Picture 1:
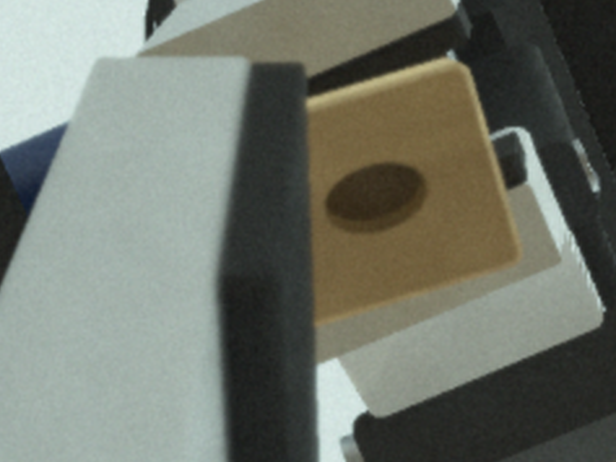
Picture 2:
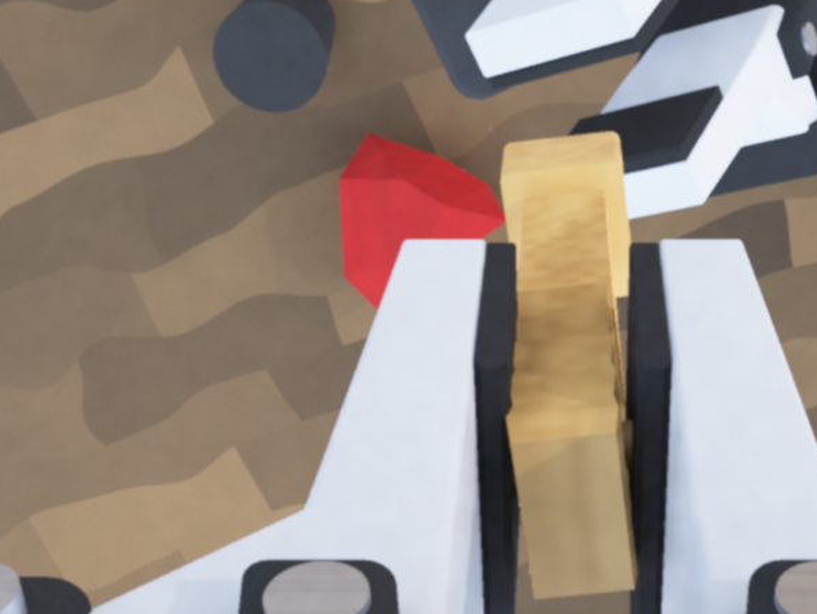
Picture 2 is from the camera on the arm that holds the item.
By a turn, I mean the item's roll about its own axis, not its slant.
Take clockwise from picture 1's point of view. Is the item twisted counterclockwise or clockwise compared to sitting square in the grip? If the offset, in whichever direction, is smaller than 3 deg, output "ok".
clockwise
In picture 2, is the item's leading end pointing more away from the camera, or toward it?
away
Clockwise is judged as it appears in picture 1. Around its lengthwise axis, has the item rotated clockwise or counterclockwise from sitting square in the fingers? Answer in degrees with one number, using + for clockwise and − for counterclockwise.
6.6
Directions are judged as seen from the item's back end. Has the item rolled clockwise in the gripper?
no
